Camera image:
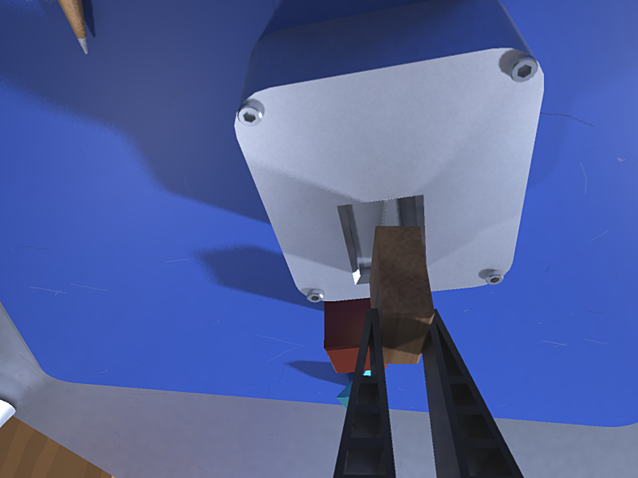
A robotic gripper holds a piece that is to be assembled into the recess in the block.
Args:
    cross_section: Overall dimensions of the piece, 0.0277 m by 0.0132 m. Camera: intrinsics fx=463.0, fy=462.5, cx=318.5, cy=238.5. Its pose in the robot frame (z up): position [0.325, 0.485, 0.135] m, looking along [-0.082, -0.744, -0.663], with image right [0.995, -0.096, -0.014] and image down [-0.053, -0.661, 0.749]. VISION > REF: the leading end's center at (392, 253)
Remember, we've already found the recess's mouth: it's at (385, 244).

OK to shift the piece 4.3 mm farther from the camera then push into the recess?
Not yet. That move goes the wrong way. Turn the piece 10° counterclockwise, as seen from its back end. Move the piece 4.3 mm closer to the camera. Then slide it straight in.
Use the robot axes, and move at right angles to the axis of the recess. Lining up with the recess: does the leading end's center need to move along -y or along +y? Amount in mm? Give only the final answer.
4.1 mm +y
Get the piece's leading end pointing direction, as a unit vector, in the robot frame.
[0.00, 0.01, -1.00]
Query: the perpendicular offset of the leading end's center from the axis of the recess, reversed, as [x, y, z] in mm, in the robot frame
[-2.2, 4.1, 0.0]
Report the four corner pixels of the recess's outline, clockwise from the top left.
(344, 209), (416, 200), (420, 274), (360, 280)
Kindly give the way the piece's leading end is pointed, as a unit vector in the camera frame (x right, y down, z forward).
[0.02, -0.75, 0.66]
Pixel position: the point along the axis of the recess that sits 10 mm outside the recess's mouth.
(388, 269)
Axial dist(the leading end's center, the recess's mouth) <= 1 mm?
yes
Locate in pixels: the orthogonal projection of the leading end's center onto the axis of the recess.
(385, 245)
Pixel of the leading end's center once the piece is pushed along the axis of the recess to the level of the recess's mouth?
(392, 252)
